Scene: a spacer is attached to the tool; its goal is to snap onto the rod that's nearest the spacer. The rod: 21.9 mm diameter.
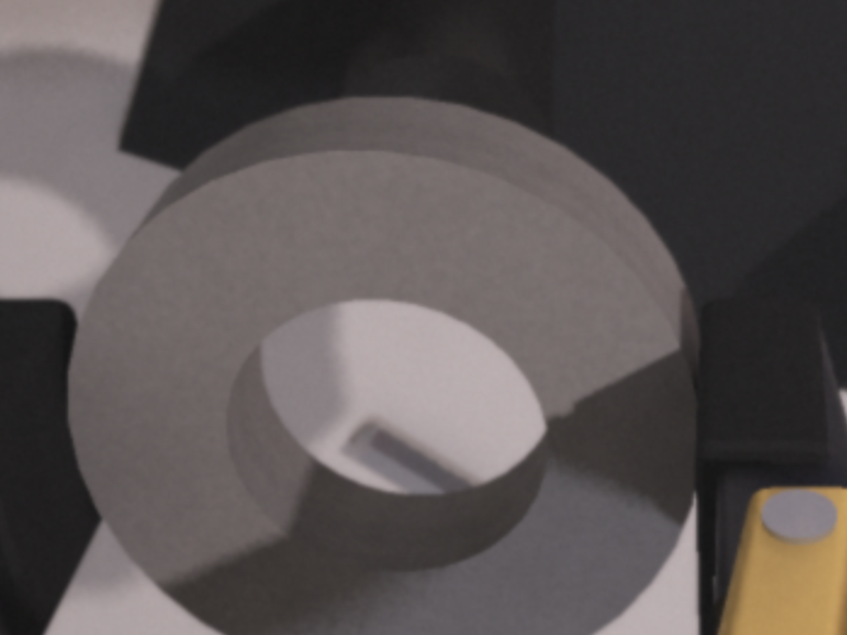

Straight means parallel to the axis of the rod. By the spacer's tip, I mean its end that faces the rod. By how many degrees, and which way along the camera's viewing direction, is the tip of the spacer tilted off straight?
4° away from the camera

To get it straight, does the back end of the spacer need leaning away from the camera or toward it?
Away from the camera

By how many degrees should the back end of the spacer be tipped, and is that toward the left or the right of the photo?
6°, toward the right.
